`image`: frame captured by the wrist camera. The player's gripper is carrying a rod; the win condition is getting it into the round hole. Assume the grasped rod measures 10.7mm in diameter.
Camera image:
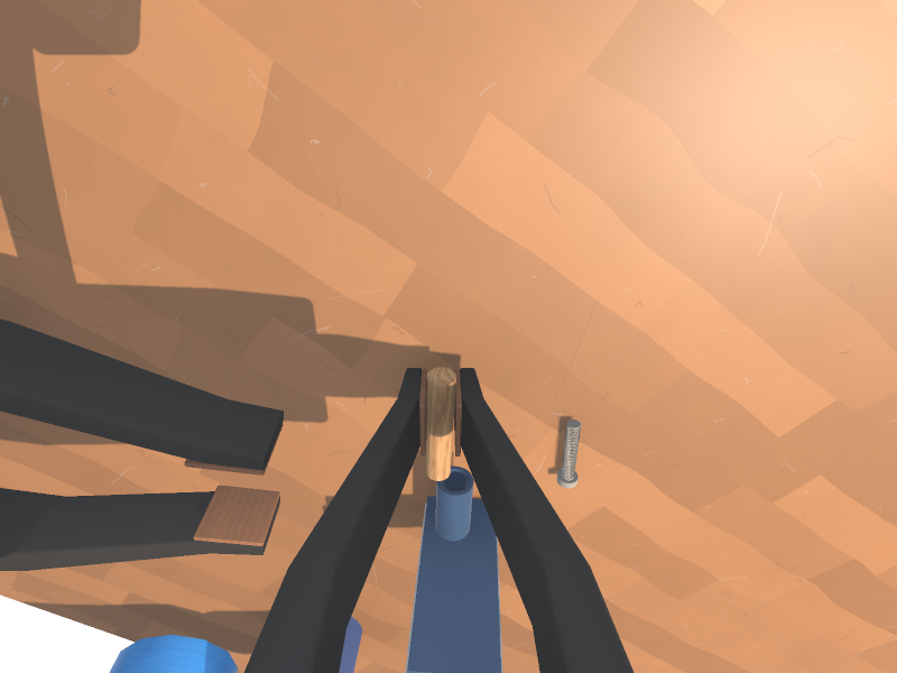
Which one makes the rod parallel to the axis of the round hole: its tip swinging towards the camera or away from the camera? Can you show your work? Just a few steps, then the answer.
If it were straight, the rod would be seen about 42° from end-on
It's seen about 39° from end-on
Its rear end leans 42 - 39 = 3° towards the camera, so its tip points away from the camera
Final answer: Towards

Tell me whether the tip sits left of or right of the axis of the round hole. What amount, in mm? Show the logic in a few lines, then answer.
Tip at [438, 470], round hole at [455, 480]
Gap along the axis ≈ 4.7 mm
Pushed straight in, it lands at [438, 478]
Its miss has a component of 17.1 px left
Scale that way ≈ 2.3 px/mm
Offset = 17.1 / 2.3 = 7.4 mm
Final answer: Left, 7.4 mm

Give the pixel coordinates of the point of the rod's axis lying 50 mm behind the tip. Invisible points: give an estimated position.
[441, 381]

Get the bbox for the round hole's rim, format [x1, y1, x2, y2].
[442, 470, 467, 490]

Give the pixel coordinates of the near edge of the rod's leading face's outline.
[437, 481]

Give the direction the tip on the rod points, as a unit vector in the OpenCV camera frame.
[-0.04, 0.83, 0.56]

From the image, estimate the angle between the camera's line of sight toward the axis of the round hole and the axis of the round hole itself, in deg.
41 degrees

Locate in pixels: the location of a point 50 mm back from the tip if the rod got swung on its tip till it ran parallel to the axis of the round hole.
[440, 376]

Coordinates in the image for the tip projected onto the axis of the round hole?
[455, 472]

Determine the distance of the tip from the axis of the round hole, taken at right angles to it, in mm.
7.5 mm
